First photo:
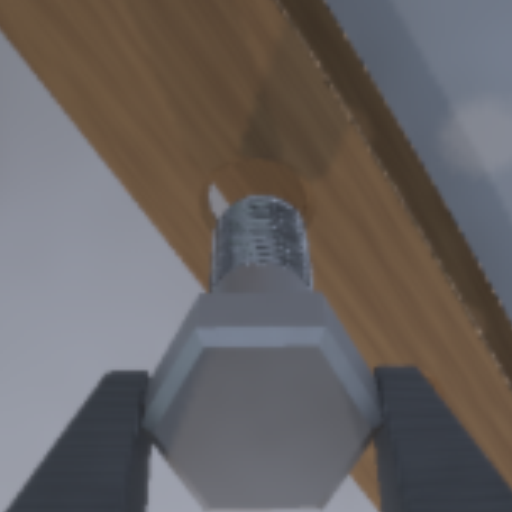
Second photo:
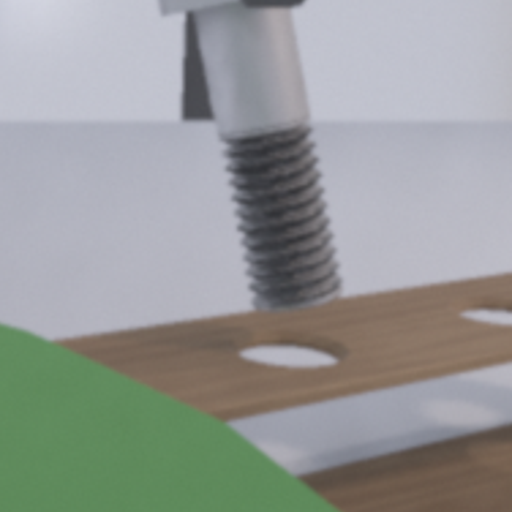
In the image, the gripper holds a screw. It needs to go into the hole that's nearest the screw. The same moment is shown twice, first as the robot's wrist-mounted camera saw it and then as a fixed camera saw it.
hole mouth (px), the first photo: (257, 204)
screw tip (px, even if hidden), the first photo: (260, 237)
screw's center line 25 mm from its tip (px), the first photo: (261, 298)
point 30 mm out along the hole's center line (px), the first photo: (249, 312)
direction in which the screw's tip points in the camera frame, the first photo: [0.01, -0.47, 0.88]
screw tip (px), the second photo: (298, 299)
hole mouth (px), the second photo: (288, 347)
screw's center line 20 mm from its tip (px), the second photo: (275, 183)
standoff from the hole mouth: 8.1 mm
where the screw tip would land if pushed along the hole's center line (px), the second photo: (295, 346)
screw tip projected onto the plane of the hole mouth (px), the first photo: (262, 211)
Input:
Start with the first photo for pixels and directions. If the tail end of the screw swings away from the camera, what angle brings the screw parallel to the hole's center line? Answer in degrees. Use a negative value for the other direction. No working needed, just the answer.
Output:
14
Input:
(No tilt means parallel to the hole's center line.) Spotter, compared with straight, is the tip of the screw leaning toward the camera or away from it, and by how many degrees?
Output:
Away from the camera, 14°
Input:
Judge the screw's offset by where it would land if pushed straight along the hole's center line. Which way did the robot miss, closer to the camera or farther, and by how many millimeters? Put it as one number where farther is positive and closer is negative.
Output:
+1.3 mm
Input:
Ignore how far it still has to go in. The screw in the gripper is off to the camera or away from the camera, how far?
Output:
Away from the camera, 1.3 mm.
